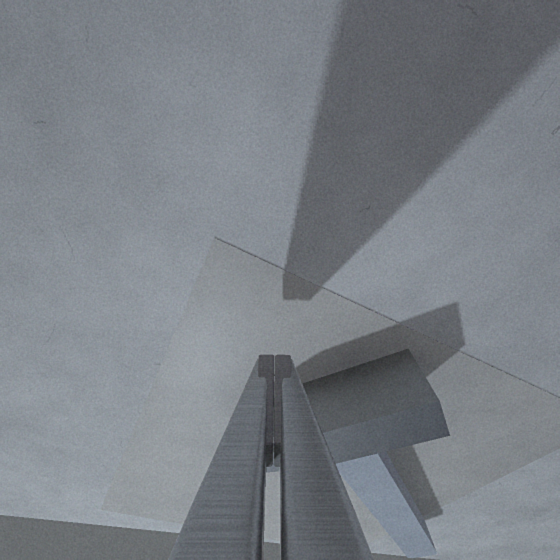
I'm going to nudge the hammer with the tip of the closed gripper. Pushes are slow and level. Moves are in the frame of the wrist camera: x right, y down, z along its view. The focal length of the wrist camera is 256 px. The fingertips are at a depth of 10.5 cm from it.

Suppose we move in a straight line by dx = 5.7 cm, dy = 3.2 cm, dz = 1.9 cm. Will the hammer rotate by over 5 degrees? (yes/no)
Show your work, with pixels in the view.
The push goes from (274, 365) to (392, 417).
In the view, it goes mostly right.
The center of mass is at (346, 427). Projected to the push's height, it's at (350, 444).
The push's line passes above the center of mass.
Pushing right, above the center of mass, turns it clockwise.
Answer: yes

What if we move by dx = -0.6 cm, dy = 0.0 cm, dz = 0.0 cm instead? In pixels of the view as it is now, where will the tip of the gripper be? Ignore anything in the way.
(260, 365)
